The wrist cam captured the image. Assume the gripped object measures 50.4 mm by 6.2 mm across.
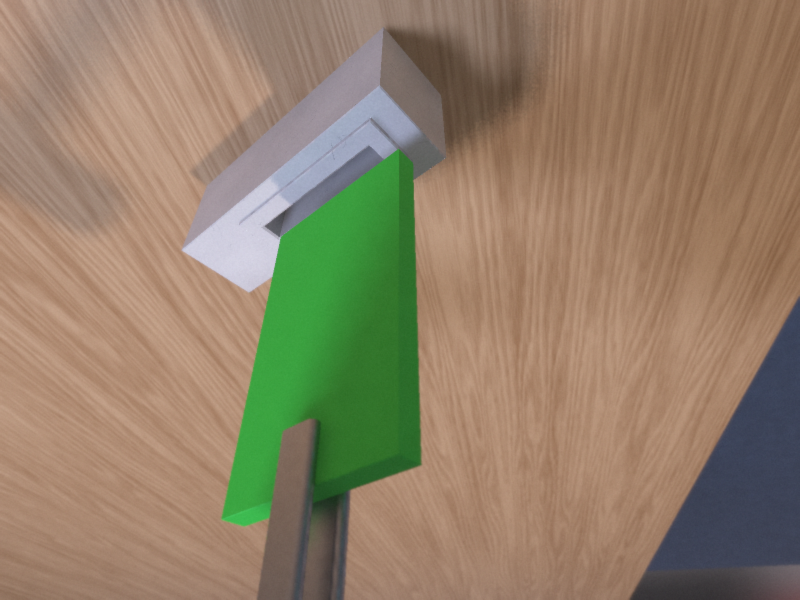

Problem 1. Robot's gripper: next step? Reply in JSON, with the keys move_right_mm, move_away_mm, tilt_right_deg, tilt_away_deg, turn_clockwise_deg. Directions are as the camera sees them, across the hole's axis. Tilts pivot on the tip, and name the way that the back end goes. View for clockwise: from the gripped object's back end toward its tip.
{"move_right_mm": -7.1, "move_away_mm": 12.2, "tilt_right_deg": -1, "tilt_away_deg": 0, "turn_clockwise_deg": 0}
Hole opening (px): (320, 196)
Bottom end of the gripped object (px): (342, 201)
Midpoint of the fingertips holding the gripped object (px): (318, 434)
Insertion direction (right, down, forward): [0.01, -0.75, 0.66]
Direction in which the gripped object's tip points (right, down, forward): [0.00, -0.76, 0.65]
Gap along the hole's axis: 0.0157 m
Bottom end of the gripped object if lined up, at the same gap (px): (315, 227)
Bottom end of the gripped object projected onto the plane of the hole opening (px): (346, 170)
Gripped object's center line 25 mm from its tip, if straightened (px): (335, 260)
